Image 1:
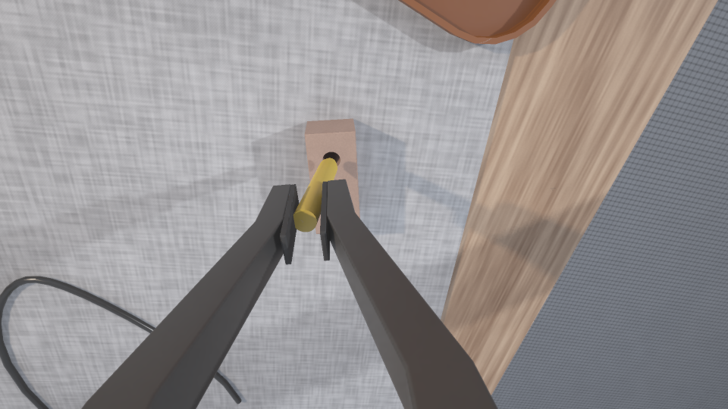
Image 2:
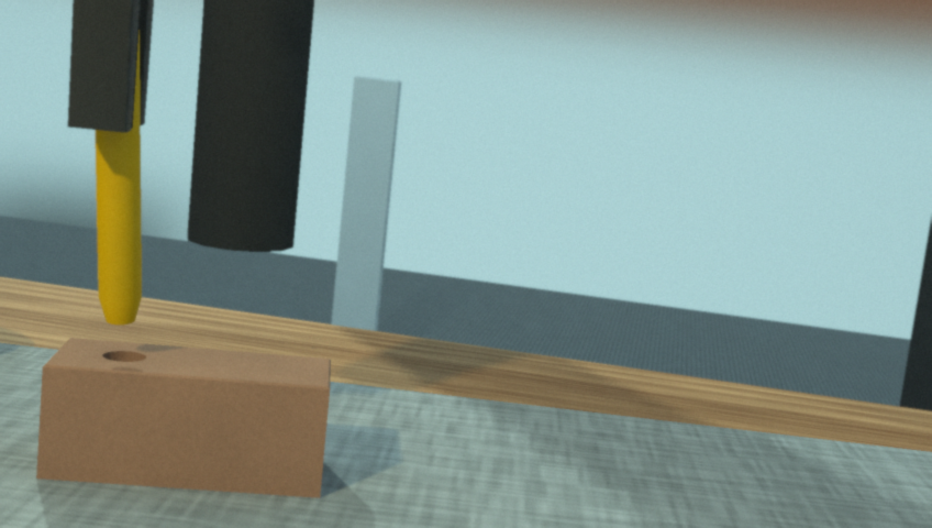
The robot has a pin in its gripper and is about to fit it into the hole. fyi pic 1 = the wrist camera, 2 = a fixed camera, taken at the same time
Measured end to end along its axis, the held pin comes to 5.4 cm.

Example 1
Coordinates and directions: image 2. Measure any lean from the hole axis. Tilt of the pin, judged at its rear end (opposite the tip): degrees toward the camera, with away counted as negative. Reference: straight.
7°
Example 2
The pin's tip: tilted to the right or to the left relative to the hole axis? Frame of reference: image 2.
right
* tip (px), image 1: [330, 163]
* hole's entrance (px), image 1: [331, 160]
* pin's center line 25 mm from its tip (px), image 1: [320, 185]
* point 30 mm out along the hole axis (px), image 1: [331, 188]
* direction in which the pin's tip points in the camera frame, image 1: [0.07, -0.43, 0.90]
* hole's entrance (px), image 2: [124, 356]
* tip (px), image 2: [120, 320]
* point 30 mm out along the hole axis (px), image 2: [134, 199]
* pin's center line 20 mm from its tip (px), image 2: [119, 217]
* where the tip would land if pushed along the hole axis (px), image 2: [118, 356]
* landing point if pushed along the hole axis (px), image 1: [330, 158]
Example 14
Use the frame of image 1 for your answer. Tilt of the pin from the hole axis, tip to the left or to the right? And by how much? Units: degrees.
8° right
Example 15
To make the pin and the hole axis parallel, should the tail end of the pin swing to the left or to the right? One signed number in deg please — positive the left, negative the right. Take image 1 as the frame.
-8
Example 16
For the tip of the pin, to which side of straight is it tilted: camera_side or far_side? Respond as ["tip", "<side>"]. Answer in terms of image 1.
["tip", "far_side"]
